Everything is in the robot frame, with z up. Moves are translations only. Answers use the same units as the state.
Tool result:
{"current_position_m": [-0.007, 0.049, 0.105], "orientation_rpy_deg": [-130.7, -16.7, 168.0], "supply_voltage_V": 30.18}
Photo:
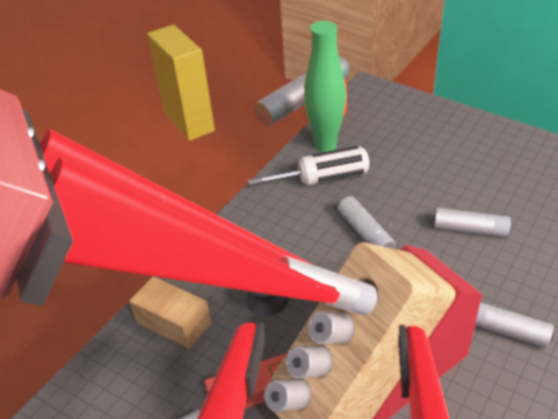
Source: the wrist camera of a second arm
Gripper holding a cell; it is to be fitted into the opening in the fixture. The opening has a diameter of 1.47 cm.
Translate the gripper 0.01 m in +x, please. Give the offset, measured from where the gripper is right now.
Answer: [0.010, 0.000, 0.000]
